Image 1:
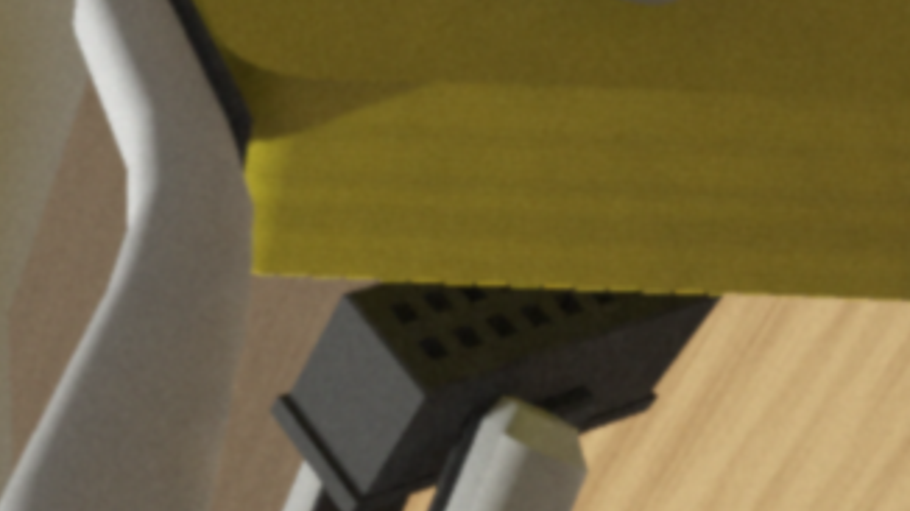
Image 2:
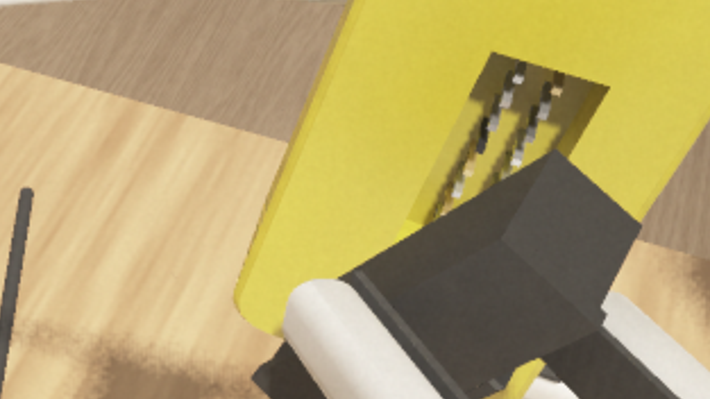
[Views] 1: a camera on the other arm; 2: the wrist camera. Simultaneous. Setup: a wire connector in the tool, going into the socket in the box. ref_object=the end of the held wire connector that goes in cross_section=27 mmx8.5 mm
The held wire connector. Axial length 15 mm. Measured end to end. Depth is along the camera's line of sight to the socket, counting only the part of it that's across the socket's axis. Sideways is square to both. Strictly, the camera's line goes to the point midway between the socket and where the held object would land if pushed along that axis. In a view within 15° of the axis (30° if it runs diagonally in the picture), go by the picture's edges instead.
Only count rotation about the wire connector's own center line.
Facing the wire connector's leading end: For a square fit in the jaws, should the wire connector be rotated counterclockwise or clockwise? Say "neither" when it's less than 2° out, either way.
clockwise

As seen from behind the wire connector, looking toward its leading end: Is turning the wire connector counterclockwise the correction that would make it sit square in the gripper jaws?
yes

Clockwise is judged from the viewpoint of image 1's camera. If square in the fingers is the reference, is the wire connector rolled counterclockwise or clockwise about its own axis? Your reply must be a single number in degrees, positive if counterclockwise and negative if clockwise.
25

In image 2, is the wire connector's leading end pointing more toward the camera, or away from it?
away
